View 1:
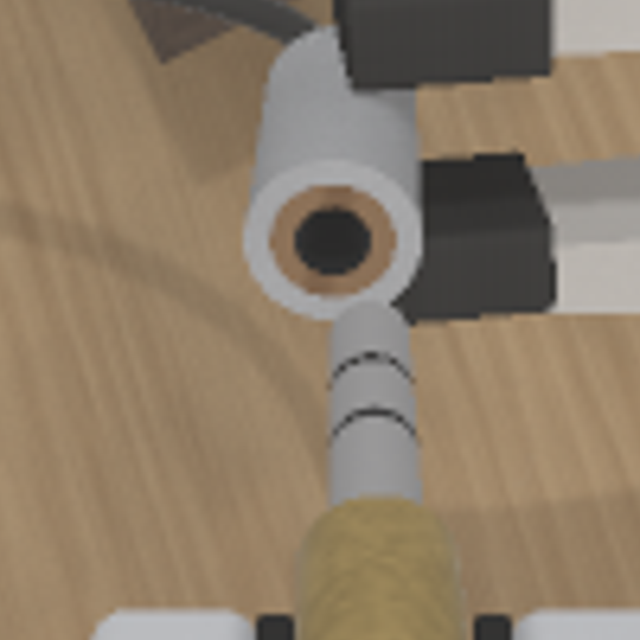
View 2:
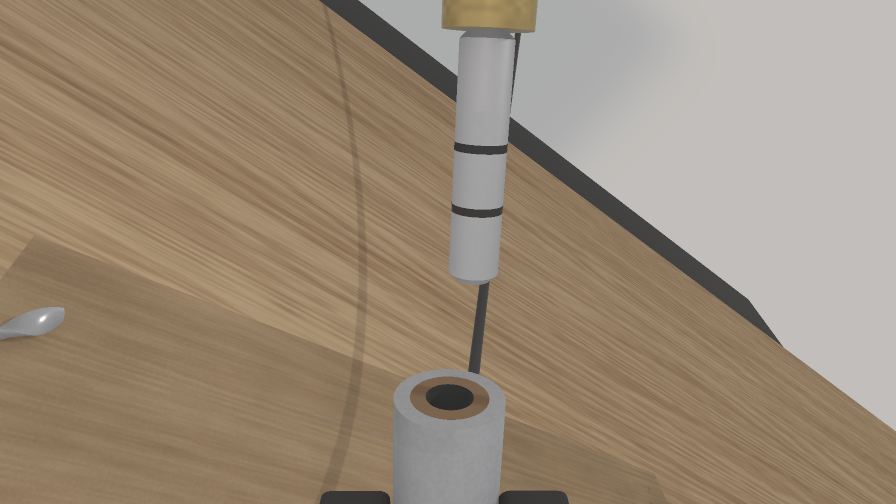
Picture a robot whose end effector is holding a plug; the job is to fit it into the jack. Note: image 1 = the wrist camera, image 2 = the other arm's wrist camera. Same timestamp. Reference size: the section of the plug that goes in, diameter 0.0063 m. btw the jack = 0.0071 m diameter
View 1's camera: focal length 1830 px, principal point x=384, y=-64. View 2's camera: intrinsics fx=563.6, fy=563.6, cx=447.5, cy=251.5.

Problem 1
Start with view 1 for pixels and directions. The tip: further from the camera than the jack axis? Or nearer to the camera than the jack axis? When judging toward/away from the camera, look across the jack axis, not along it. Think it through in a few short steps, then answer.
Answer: View 1: tip at x=369, y=330, jack at x=333, y=241
View 2: tip at x=472, y=278, jack at x=449, y=396
Let g be the gap along the axis, d the offset away from view 1's camera, and s the offset to the right in view 1
s ≈ 3.4 mm
In view 1 it looks 6.9 mm out along the axis: 0.47 g + 0.88 d - 0.02 s = 6.9
In view 2 it looks 15.0 mm out along the axis: 0.85 g + 0.02 d - 0.52 s = 15.0
Solving: g = 19.8 mm, d = -2.7 mm
Answer: nearer
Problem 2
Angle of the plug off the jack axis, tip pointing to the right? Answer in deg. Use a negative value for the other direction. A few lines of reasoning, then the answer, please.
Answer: Tip at x=369, y=330
30 mm back along its center line: x=378, y=564
If it were straight, that would be at x=366, y=568
The difference has a component of 11.9 px to the right
At about 15.32 px/mm, that's 11.9 / 15.32 = 0.8 mm
Its back end leans asin(0.8 / 30) = 2° that way, so its tip points to the left
Answer: -2
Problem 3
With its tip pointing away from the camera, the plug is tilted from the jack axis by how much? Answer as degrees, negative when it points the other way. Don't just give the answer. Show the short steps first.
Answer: If it were straight, the plug would be seen about 30° from end-on
It's seen about 30° from end-on
Its back end leans 30 - 30 = 0°
Answer: 0
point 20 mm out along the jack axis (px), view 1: x=326, y=357
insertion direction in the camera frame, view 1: [0.00, -0.31, 0.95]
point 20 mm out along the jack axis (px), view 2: x=454, y=267
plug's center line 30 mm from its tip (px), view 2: x=487, y=29
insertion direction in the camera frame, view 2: [-0.03, 0.96, 0.29]
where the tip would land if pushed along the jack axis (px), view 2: x=466, y=411
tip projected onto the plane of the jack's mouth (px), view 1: x=371, y=217
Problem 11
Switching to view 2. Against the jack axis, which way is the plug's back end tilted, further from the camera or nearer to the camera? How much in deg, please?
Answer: nearer, 1°
